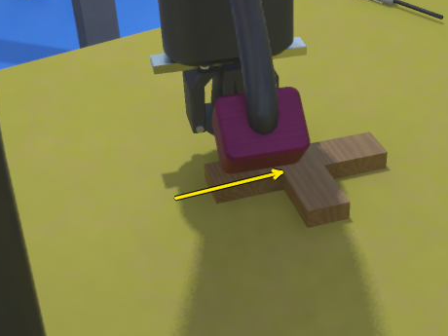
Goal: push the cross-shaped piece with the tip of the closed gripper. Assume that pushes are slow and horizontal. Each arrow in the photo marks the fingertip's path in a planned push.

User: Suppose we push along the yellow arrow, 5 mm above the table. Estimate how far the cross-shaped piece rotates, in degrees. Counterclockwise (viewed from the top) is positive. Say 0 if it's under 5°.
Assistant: 0
